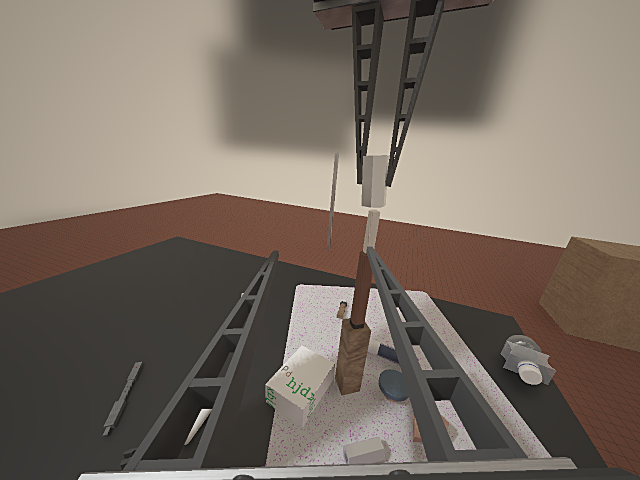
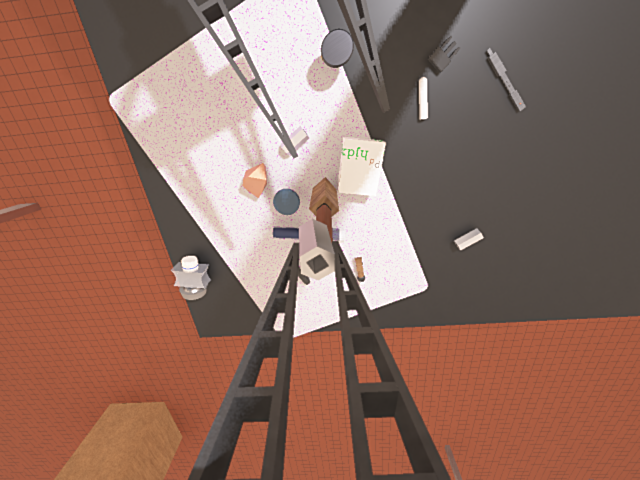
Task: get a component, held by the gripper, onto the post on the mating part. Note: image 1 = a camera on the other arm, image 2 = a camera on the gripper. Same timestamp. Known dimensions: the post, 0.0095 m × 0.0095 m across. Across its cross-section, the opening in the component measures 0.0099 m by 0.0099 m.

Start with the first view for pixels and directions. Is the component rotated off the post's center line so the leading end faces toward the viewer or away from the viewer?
Toward

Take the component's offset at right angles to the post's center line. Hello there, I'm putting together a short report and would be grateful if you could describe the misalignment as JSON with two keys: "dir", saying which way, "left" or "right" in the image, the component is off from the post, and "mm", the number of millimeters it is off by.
{"dir": "left", "mm": 1.7}

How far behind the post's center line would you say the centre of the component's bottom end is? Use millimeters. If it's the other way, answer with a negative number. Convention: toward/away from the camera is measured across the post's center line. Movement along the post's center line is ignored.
-39.9

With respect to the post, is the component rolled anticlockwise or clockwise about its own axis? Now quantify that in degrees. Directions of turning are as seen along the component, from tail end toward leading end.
10° clockwise

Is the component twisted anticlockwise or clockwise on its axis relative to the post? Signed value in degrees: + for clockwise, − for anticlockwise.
+10

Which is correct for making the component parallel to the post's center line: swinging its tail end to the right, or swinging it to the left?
Right

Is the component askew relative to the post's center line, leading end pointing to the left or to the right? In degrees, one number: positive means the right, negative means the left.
+6
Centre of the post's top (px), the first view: (374, 210)
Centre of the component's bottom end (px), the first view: (373, 205)
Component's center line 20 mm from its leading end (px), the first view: (374, 182)
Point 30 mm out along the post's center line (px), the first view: (379, 181)
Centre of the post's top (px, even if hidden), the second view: (322, 271)
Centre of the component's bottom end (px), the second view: (313, 233)
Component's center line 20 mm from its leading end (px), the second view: (315, 246)
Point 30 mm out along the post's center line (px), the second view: (321, 294)
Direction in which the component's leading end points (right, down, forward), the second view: [-0.08, -0.44, 0.89]
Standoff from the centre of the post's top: 12.4 mm
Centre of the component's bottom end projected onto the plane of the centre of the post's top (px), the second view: (313, 226)
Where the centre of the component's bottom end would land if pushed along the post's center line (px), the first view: (371, 219)
